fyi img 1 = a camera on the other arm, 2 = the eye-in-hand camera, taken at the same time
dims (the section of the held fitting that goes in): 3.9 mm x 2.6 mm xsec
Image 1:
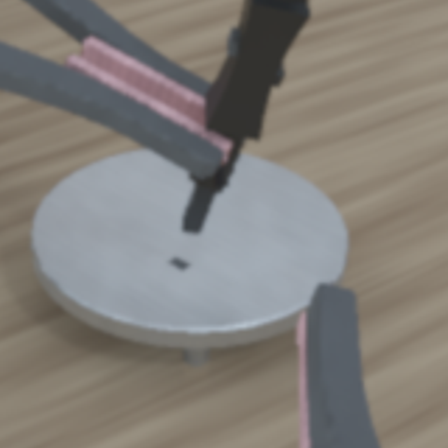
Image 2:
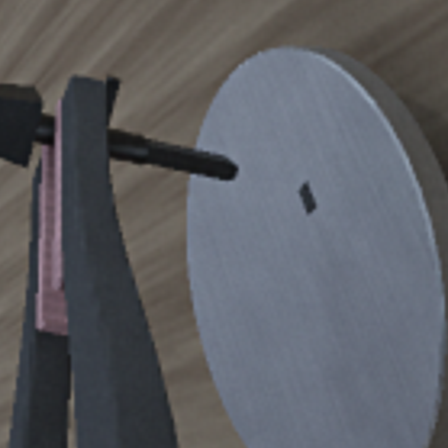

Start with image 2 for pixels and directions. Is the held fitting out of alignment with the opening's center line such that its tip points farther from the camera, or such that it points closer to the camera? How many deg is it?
Closer, 8 degrees

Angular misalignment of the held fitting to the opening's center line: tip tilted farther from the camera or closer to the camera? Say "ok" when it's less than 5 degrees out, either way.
Closer

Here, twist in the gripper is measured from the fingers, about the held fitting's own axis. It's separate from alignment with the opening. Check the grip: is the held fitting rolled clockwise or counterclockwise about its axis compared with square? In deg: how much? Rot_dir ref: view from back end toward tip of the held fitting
Unclear from this view: probably between 15 degrees counterclockwise and 50 degrees counterclockwise. A closer look or another angle would help.

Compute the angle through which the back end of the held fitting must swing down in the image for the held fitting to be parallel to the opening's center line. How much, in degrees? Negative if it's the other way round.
15

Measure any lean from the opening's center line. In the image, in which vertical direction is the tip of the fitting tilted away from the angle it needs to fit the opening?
Down

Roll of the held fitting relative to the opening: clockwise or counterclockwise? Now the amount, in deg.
Hard to tell from this view: somewhere between 15 degrees counterclockwise and 50 degrees counterclockwise. I'd look again from closer, or from another side.

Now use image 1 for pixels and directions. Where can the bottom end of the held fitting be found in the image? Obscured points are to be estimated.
[189, 230]

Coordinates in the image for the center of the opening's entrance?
[179, 263]

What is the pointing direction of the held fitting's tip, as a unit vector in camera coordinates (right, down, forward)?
[-0.26, 0.63, 0.73]

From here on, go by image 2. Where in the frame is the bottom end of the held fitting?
[234, 170]

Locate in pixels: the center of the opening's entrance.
[307, 198]

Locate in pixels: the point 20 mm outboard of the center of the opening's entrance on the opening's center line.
[177, 208]

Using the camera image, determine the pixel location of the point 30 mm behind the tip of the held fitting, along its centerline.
[22, 124]

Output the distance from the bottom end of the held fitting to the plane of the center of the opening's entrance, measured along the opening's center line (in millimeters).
11.0 mm

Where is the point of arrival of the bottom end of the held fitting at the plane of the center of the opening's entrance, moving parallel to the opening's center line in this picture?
[304, 165]

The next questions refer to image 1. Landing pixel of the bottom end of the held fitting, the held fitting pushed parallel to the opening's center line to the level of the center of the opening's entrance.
[187, 276]

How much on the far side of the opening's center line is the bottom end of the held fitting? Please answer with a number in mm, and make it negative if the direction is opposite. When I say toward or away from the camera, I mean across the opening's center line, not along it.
-4.2

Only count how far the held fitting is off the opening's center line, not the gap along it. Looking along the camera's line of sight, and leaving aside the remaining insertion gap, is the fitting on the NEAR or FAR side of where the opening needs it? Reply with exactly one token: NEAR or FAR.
NEAR

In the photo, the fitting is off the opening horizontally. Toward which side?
The right side

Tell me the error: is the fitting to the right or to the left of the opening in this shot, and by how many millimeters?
To the right, 1.7 millimeters
